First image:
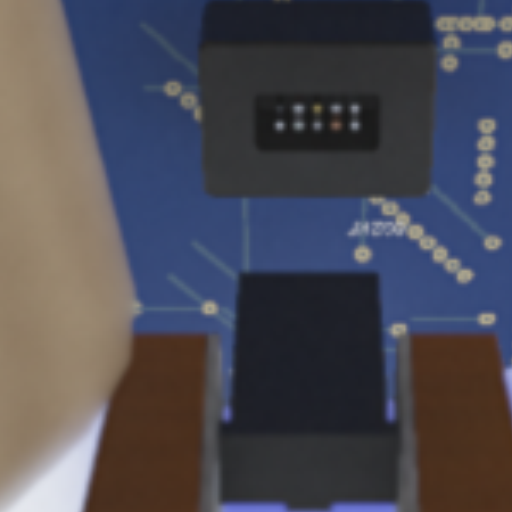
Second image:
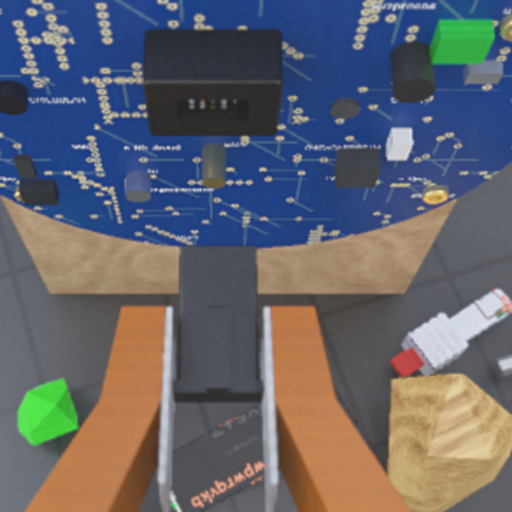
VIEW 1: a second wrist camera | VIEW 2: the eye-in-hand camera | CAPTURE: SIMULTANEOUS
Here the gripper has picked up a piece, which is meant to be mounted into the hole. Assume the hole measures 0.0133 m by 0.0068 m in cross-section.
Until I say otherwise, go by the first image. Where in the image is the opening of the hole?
[317, 123]
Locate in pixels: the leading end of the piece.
[308, 299]
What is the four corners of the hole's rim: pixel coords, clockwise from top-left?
[254, 93], [381, 93], [379, 151], [255, 151]
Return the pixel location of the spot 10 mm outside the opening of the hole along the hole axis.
[317, 167]
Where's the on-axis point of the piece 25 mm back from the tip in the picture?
[308, 466]
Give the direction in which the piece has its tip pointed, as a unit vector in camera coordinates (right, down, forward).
[0.00, -0.57, 0.82]
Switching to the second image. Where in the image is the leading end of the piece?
[218, 252]
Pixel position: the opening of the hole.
[213, 111]
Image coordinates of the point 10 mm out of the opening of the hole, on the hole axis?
[213, 158]
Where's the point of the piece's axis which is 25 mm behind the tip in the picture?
[218, 394]
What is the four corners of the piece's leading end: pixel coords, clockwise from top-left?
[179, 244], [257, 244], [255, 260], [180, 260]
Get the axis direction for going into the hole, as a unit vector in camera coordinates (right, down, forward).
[0.00, -0.94, 0.33]
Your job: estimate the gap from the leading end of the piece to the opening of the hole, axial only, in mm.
30 mm
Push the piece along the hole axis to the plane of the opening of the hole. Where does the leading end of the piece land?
[218, 101]
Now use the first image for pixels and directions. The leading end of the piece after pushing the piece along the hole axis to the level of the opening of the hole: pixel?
[308, 148]
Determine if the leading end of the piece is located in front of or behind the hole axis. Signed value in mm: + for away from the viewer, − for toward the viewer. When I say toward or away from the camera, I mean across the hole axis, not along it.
3
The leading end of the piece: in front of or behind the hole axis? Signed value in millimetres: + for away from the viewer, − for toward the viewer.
3
